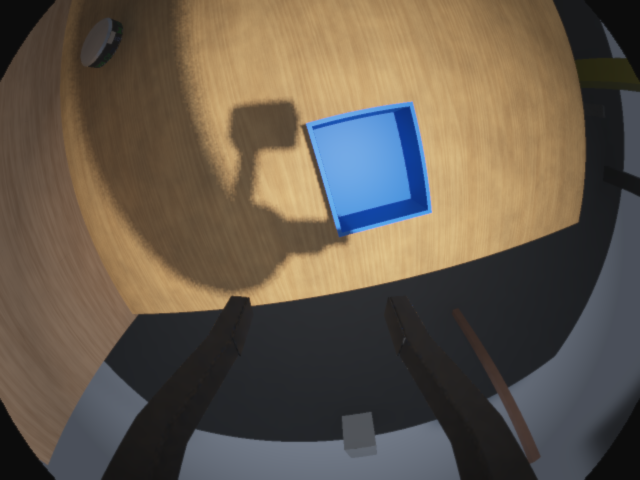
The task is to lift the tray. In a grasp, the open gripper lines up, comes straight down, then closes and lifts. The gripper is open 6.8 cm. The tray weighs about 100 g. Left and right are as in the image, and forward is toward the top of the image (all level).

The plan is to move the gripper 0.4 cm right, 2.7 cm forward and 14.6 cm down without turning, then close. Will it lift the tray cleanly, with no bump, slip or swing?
Yes.

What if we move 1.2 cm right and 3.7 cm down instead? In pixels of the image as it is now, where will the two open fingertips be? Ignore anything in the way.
[284, 269] and [389, 268]

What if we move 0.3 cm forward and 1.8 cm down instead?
[258, 281] and [379, 281]
